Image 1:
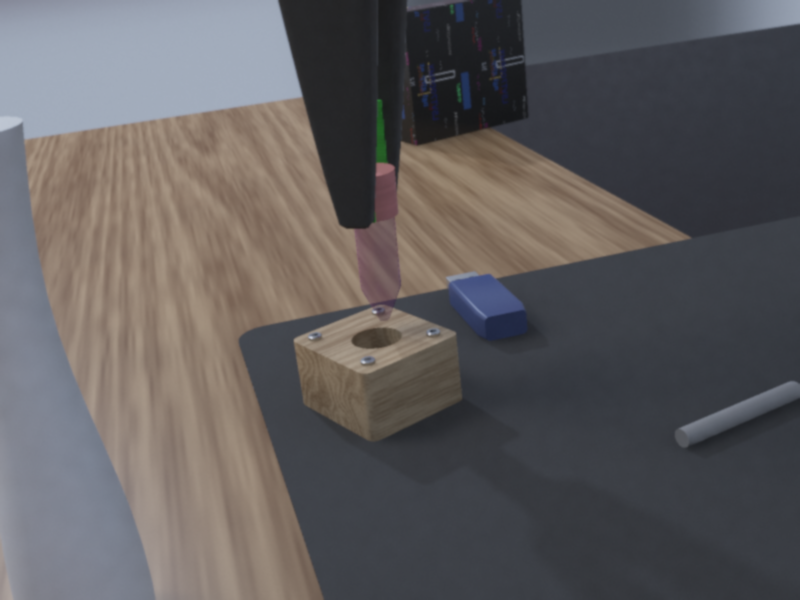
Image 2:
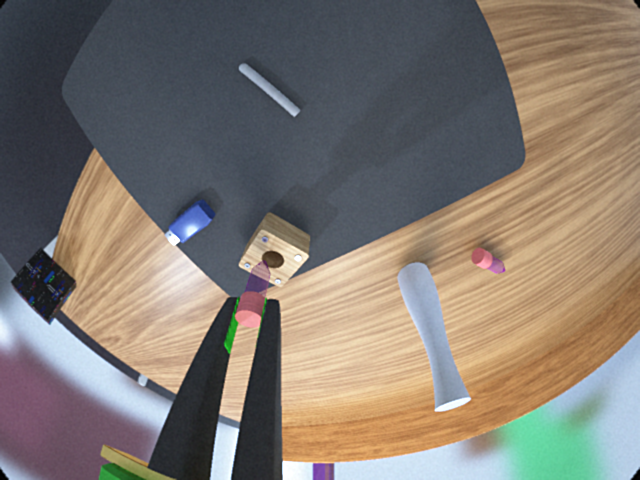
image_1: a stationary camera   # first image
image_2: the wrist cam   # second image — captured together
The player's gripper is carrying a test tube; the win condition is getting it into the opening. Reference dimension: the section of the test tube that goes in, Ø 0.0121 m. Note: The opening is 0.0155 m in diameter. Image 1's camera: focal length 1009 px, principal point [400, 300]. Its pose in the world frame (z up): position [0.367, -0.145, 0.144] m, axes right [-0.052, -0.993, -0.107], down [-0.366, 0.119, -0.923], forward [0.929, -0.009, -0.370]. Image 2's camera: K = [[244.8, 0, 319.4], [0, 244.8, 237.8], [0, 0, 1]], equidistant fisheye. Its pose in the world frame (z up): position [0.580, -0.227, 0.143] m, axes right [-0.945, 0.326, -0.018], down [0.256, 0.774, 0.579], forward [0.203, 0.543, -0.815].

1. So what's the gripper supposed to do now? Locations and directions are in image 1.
Shift the test tube 3.0 mm to the left and 4.4 mm toward the viewer. Then guide it straight in.
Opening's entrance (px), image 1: [376, 337]
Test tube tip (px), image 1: [384, 319]
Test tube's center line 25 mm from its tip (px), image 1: [376, 241]
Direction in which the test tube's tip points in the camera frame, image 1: [0.09, 0.92, 0.39]
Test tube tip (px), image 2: [263, 261]
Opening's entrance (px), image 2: [272, 259]
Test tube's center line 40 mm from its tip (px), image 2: [251, 309]
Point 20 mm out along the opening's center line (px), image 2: [267, 281]
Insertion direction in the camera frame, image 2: [0.02, -0.58, 0.82]
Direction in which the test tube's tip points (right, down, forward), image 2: [0.00, -0.56, 0.83]
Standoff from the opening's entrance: 3.9 mm
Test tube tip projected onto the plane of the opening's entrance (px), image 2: [265, 258]
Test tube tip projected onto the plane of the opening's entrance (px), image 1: [385, 330]
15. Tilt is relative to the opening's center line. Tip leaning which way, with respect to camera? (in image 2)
Away from the camera.
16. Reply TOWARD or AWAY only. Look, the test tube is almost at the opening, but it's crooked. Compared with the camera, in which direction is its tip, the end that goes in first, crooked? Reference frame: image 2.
AWAY
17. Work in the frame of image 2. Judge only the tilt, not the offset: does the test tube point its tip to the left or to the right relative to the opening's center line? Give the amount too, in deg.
Left, 0.5 degrees
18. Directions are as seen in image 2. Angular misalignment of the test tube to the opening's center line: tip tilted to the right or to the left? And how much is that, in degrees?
Left, 0.5 degrees
